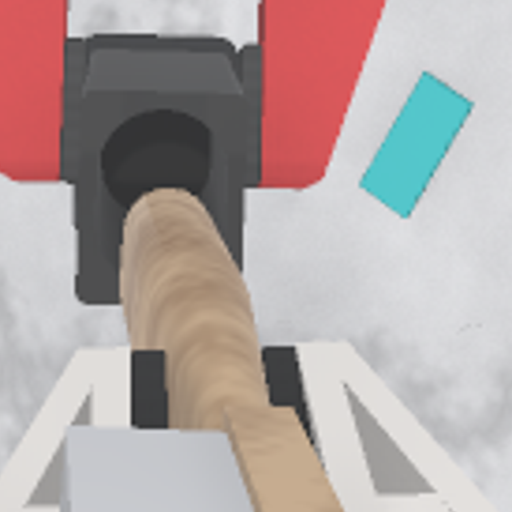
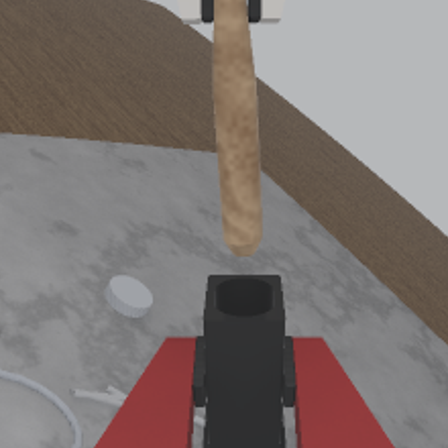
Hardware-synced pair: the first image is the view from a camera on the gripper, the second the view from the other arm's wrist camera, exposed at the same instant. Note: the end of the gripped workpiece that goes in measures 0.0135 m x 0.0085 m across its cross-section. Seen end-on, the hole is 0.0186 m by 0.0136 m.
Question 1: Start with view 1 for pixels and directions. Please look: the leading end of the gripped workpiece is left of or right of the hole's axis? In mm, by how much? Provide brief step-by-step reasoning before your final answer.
Leading end at [162, 250], hole at [161, 199]
Gap along the axis ≈ 10.2 mm
Pushed straight in, it lands at [160, 227]
Its miss has a component of 0.9 px left
Scale that way ≈ 9.63 px/mm
Offset = 0.9 / 9.63 = 0.1 mm
Final answer: 0.1 mm left
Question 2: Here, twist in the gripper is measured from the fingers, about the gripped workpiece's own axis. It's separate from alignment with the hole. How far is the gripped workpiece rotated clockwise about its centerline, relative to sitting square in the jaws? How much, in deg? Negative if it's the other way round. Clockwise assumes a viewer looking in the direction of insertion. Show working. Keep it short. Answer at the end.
Across its leading end, its midline runs from [136, 249] to [188, 251]
Square in the fingers, that would run from [136, 251] to [188, 249]
So it's rolled about 5° clockwise
Final answer: 5
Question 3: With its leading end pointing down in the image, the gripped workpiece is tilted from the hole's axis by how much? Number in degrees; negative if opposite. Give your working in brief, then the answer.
Leading end at [162, 250]
50 mm back along its center line: [213, 395]
If it were straight, that would be at [175, 416]
The difference has a component of 19.7 px up in the image
At about 14.31 px/mm, that's 19.7 / 14.31 = 1.4 mm
Its back end leans asin(1.4 / 50) = 2° that way, so its leading end points down in the image
Final answer: 2
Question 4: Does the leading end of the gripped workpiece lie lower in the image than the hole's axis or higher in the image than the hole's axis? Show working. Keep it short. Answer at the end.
Leading end at [162, 250], hole at [161, 199]
Gap along the axis ≈ 10.2 mm
Pushed straight in, it lands at [160, 227]
Its miss has a component of 28.8 px down in the image
Scale that way ≈ 9.64 px/mm
Offset = 28.8 / 9.64 = 3.0 mm
Final answer: lower
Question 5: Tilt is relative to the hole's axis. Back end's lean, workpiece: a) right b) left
a
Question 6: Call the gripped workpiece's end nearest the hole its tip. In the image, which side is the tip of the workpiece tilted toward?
Left
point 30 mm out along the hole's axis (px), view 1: [167, 268]
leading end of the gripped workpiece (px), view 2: [244, 248]
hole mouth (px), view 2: [244, 296]
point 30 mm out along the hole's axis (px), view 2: [244, 165]
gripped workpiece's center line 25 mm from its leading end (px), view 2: [237, 138]
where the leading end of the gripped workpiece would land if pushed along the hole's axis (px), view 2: [244, 289]
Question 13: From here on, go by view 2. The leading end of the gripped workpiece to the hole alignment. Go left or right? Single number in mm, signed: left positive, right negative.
0.0
